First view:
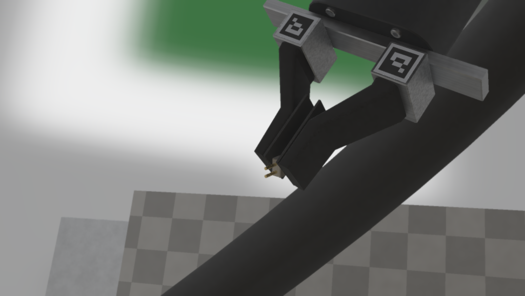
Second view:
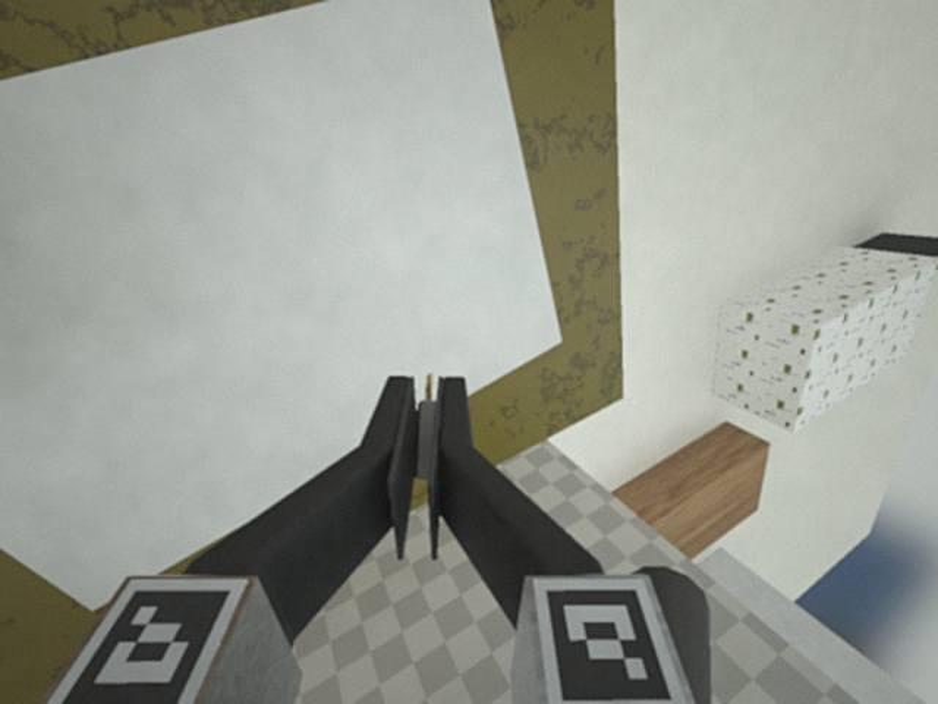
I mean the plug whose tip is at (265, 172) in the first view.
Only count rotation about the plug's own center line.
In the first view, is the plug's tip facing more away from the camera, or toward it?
toward
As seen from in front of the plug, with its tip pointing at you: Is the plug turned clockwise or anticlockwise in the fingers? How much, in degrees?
anticlockwise, 12°
